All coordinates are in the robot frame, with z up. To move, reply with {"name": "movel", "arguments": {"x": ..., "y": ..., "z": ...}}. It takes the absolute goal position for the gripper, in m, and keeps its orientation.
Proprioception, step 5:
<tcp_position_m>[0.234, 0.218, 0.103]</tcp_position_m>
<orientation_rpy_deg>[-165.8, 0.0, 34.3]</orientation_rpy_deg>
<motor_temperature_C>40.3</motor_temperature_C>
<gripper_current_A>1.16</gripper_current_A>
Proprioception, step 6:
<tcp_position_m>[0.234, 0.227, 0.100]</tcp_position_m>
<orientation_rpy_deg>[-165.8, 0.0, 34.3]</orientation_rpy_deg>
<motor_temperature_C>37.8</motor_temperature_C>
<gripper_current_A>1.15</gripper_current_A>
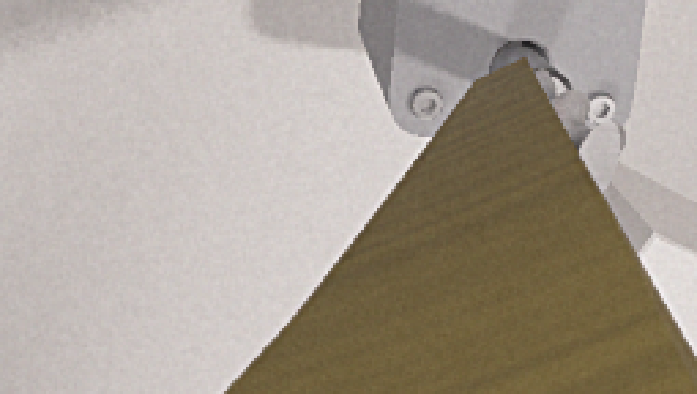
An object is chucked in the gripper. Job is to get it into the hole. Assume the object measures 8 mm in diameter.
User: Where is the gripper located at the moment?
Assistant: [0.234, 0.227, 0.100]
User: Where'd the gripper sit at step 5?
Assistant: [0.234, 0.218, 0.103]
